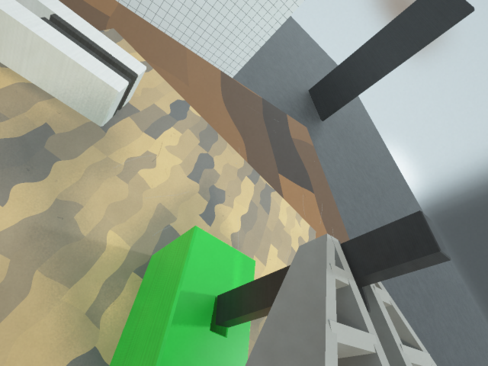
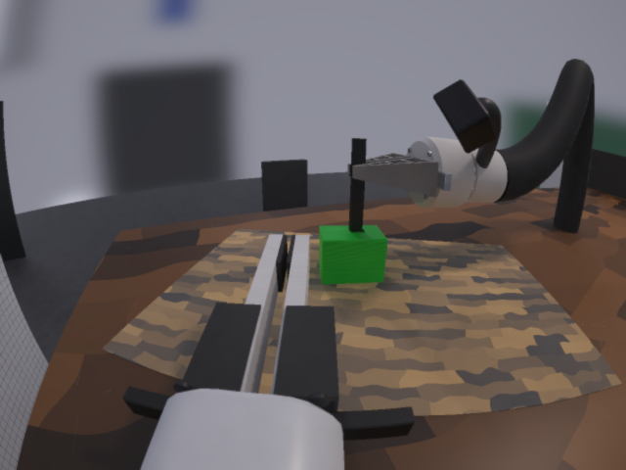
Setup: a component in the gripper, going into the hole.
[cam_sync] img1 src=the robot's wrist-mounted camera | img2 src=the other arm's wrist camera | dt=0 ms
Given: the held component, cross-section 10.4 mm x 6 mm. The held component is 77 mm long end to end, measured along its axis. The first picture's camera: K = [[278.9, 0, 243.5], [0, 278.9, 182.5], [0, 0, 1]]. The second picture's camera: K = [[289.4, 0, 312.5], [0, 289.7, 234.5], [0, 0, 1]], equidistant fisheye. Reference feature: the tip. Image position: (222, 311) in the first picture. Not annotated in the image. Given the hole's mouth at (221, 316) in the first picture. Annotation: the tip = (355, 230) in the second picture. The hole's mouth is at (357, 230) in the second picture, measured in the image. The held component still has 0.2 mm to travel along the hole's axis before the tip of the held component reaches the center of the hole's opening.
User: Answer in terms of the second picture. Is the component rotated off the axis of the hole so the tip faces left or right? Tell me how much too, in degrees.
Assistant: 0°
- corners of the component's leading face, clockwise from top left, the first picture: (217, 295), (229, 299), (227, 327), (214, 324)
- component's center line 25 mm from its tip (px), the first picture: (269, 294)
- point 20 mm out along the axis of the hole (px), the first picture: (258, 304)
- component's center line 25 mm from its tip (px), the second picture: (356, 202)
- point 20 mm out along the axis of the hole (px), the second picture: (358, 208)
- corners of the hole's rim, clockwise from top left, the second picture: (350, 229), (363, 229), (365, 232), (351, 232)
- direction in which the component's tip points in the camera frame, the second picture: [0.00, 0.94, 0.35]
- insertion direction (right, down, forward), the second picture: [0.00, 0.94, 0.34]
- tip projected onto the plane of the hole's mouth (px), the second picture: (355, 230)
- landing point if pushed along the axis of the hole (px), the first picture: (222, 311)
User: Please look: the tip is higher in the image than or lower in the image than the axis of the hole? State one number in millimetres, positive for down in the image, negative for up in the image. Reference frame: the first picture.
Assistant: -1.6
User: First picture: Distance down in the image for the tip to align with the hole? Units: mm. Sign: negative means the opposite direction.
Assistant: 1.6
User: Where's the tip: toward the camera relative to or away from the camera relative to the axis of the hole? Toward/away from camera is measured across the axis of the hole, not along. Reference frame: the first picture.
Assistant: away
